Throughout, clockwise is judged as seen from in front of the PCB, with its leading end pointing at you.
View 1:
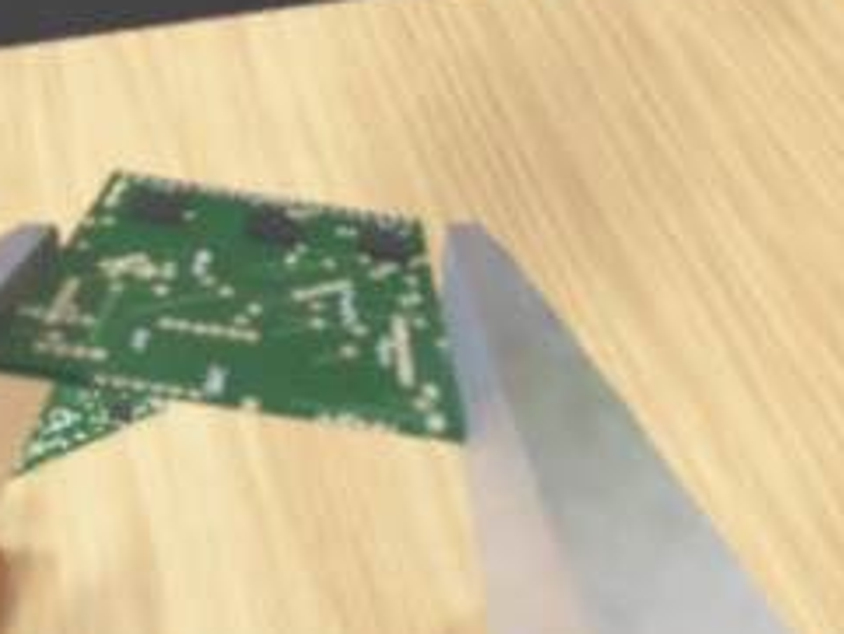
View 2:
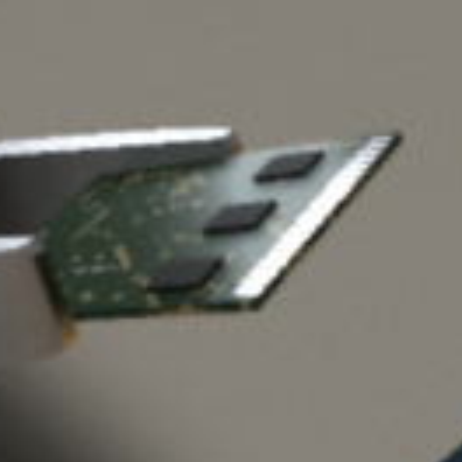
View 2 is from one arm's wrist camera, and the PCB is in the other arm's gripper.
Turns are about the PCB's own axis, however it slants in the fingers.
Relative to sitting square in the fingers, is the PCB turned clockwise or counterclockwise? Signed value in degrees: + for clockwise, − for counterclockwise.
-9.9
